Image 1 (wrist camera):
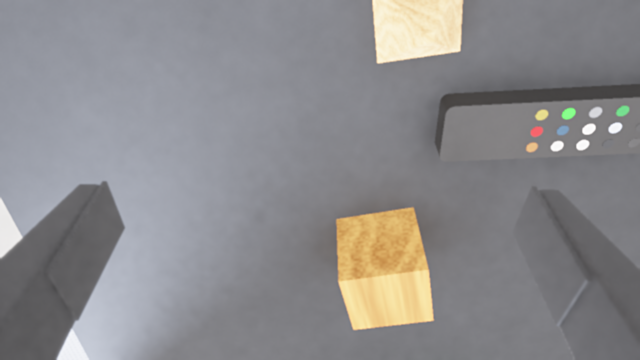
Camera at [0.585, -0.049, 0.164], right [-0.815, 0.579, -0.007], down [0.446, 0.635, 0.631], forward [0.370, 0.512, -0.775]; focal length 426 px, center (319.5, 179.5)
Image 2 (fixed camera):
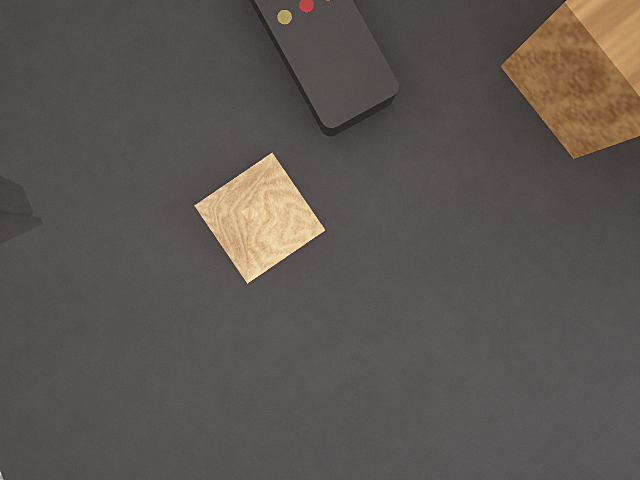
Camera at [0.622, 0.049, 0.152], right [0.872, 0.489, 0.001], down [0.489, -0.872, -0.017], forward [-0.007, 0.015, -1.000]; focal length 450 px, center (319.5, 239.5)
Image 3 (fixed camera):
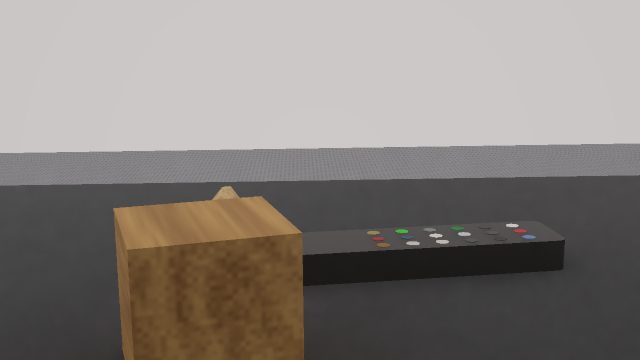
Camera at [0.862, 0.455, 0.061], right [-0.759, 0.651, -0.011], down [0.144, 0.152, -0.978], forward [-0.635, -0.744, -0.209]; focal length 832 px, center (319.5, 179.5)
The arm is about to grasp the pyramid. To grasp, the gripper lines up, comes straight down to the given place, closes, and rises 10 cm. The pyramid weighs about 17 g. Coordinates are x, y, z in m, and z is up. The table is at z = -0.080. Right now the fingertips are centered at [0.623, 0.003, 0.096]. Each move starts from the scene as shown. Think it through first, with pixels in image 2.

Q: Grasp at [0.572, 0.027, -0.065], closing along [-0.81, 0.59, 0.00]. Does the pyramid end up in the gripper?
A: Open fingertips: [166, 153] and [243, 321]
Their height above the table: 0.015 m
Way in: clear.
Between the pads: nothing. They close 0.003 m to the side of it.
Answer: No

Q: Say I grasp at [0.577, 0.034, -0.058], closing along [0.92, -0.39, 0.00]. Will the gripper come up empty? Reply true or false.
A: Open fingertips: [161, 154] and [277, 304]
Their height above the table: 0.022 m
Way in: clear.
The fingers overlap it by 0.001 m from their tips.
They meet a corner or a slope.
That's too steep for friction to hold.
Answer: true
